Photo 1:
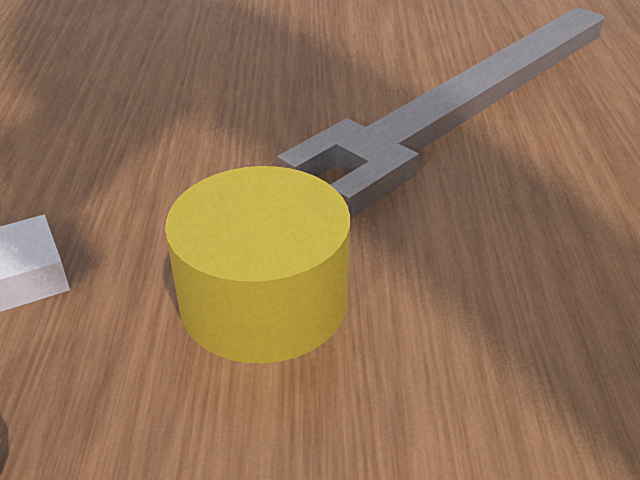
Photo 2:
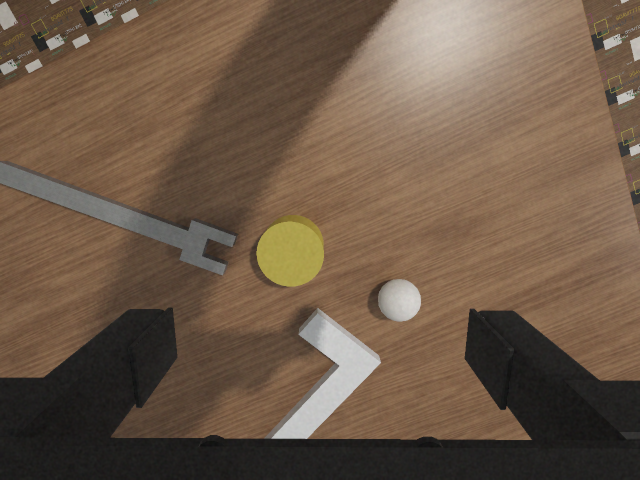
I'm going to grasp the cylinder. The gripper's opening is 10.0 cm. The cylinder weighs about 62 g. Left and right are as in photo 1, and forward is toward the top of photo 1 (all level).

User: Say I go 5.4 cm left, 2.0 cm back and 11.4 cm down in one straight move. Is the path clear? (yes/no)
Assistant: yes
